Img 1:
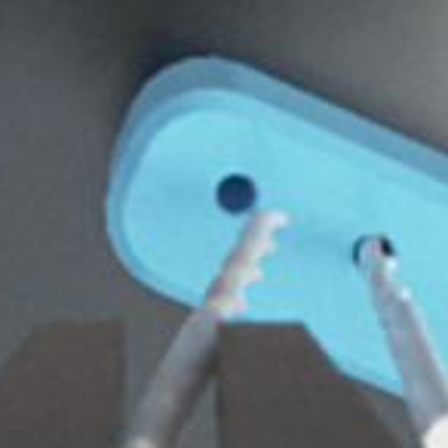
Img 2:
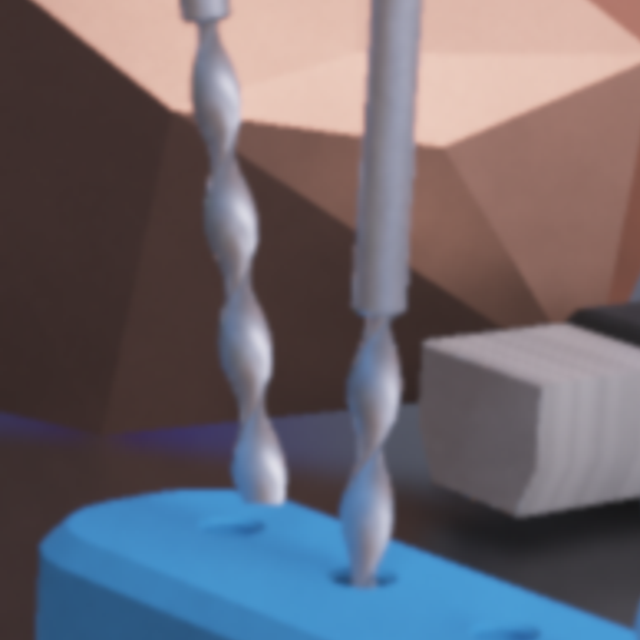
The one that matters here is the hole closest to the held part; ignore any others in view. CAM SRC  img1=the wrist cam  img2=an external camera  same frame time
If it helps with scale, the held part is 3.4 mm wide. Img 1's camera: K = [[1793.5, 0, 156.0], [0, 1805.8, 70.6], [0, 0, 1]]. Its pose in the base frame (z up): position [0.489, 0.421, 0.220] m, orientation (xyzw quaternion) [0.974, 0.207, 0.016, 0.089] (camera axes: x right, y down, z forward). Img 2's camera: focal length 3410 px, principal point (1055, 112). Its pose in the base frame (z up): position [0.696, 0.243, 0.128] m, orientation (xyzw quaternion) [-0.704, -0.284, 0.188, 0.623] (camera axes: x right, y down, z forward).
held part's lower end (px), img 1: (269, 216)
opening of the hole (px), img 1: (235, 194)
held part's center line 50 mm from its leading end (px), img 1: (165, 411)
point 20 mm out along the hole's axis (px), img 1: (244, 256)
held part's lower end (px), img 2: (262, 501)
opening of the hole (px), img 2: (231, 526)
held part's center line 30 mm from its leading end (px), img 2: (211, 62)
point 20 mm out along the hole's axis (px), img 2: (246, 240)
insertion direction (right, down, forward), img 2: [-0.09, 0.98, 0.15]
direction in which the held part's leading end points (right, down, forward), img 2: [0.09, 0.99, 0.10]
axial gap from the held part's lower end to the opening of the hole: 2.5 mm
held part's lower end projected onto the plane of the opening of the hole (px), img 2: (260, 537)
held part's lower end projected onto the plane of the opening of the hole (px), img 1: (267, 209)

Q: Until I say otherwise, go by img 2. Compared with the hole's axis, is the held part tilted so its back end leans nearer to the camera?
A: no

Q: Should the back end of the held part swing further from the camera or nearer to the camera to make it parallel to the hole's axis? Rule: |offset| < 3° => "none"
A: nearer

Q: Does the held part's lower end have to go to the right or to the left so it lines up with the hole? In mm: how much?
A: left, 2.0 mm

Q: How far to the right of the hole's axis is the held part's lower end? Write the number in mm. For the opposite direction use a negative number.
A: 2.0

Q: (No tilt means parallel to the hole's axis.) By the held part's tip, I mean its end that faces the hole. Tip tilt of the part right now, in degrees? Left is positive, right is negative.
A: -9.4°

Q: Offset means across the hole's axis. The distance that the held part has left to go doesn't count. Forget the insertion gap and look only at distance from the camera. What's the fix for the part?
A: Move it away from the camera.

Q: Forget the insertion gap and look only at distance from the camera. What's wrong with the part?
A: Too close to the camera.

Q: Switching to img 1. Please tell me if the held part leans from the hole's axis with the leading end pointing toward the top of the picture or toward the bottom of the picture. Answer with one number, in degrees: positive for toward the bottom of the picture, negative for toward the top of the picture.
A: 0.4

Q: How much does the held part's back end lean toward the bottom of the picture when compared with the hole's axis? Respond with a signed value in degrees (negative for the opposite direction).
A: -0.4
